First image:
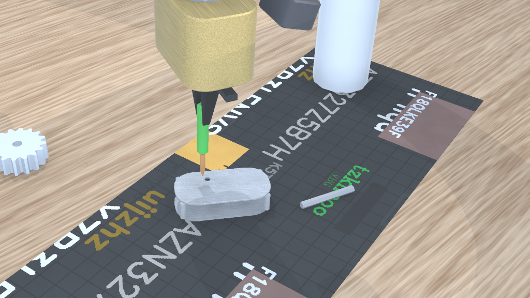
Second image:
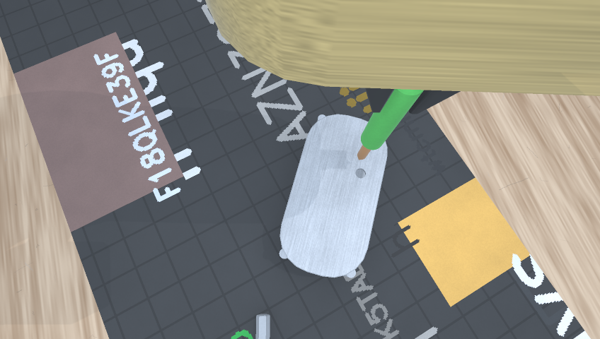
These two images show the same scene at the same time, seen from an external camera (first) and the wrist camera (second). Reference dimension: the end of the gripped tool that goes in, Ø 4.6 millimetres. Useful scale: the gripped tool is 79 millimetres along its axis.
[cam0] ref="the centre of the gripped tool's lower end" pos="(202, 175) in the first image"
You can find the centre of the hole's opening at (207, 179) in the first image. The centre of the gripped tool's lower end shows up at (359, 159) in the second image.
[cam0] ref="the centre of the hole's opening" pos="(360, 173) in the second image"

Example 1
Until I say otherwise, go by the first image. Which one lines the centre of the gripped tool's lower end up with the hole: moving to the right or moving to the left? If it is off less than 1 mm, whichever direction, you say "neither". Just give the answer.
Right
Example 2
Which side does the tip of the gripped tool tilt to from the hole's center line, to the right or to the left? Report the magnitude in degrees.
0°
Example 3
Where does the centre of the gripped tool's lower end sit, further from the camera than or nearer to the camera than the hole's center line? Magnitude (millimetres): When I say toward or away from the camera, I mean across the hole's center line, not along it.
4 mm nearer
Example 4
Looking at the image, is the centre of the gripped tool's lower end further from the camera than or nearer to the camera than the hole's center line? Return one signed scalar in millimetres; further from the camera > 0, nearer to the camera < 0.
-4
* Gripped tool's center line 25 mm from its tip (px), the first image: (202, 154)
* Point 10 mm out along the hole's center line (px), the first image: (207, 170)
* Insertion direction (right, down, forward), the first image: [-0.06, 0.80, 0.60]
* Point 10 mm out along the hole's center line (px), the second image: (364, 168)
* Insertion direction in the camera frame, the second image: [-0.02, 0.28, 0.96]
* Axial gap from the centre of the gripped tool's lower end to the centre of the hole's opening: 7 mm
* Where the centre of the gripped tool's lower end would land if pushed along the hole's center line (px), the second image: (356, 163)
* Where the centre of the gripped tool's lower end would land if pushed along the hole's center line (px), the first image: (202, 181)
